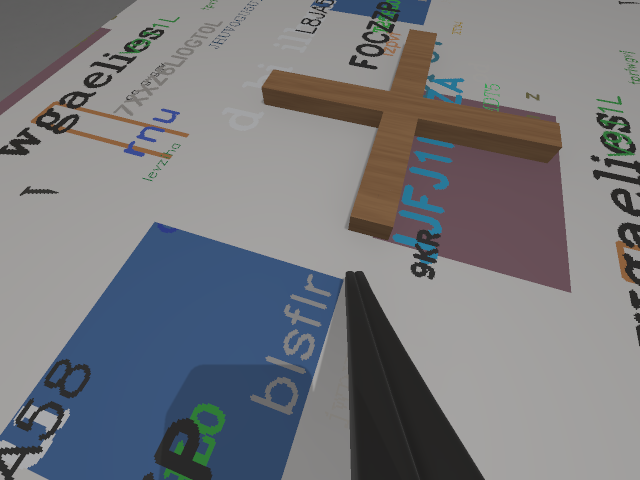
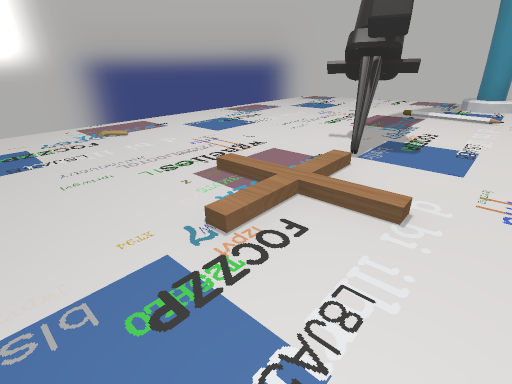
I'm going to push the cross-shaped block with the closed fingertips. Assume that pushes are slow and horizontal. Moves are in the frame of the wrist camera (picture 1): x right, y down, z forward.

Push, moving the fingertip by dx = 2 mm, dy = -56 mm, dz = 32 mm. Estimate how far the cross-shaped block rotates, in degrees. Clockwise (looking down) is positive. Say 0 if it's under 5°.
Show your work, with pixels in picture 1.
The push goes from (353, 280) to (350, 159).
In picture 1, it goes mostly up.
The center of mass is at (401, 113).
The push's line passes left of the center of mass.
Pushing up, left of the center of mass, turns it clockwise.
Answer: 11

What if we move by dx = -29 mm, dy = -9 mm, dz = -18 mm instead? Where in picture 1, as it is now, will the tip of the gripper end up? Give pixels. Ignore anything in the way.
(274, 260)

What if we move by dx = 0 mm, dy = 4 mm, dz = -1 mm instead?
(353, 290)

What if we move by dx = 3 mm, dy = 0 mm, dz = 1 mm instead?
(360, 279)

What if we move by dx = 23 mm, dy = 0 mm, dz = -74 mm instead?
(564, 345)
